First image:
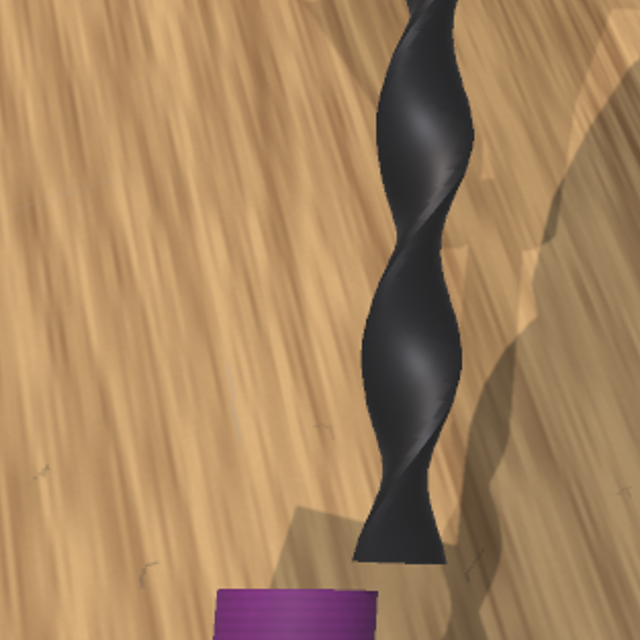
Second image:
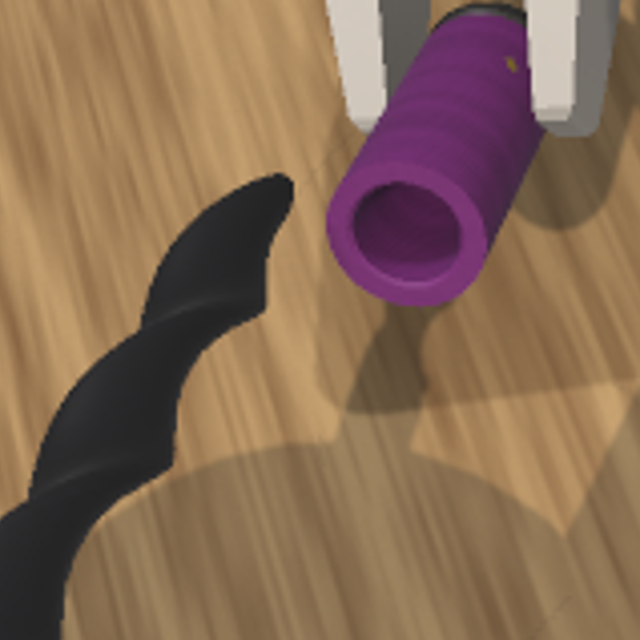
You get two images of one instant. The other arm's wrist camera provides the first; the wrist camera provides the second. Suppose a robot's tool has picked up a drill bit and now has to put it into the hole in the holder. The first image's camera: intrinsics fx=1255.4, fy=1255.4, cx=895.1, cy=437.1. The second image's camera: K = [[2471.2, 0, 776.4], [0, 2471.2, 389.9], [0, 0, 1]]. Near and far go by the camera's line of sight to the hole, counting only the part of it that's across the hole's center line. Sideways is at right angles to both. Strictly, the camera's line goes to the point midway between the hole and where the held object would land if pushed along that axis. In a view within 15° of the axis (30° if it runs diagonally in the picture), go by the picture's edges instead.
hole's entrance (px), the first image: [299, 590]
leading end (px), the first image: [400, 562]
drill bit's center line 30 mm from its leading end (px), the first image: [425, 135]
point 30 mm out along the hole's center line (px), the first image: [328, 175]
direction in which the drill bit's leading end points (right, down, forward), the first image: [0.00, 0.99, -0.15]
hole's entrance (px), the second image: [406, 235]
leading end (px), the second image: [261, 212]
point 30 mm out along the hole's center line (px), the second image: [258, 513]
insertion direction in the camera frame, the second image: [0.13, -0.53, 0.84]
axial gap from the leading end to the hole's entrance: 1.8 mm
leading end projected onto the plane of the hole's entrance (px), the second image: [270, 198]
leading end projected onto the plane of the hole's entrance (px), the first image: [398, 589]
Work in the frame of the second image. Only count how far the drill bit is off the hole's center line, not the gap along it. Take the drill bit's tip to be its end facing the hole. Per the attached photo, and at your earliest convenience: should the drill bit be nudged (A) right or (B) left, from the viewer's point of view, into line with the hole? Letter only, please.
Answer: A
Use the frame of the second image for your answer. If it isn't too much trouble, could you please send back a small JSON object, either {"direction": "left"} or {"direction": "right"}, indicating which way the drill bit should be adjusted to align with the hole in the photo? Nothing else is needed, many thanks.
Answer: {"direction": "right"}
